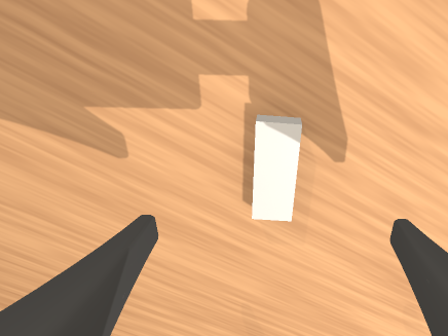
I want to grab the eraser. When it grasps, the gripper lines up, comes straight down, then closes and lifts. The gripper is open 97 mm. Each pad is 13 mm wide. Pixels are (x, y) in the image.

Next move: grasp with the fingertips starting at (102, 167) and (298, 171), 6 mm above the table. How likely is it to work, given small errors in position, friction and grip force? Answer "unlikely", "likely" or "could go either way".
could go either way
